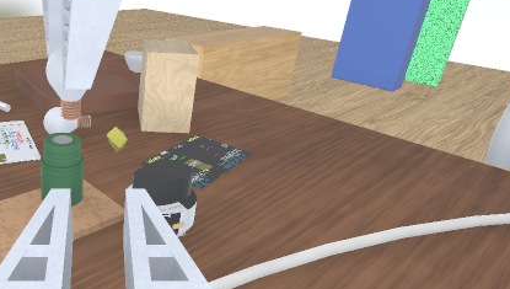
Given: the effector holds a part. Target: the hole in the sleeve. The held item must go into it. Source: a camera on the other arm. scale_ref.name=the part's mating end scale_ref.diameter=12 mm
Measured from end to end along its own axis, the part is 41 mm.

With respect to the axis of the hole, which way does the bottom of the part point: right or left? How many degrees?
1 degree right

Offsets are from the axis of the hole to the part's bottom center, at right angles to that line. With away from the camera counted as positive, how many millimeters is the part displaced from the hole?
-9 mm

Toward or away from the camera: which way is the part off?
Toward the camera

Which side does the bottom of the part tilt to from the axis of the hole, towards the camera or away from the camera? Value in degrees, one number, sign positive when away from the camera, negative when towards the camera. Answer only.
3
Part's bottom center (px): (70, 116)
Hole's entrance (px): (62, 139)
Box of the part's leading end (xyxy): [61, 112, 80, 120]
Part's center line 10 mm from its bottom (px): (70, 100)
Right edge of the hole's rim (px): (72, 139)
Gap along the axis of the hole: 19 mm
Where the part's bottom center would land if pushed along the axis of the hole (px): (70, 145)
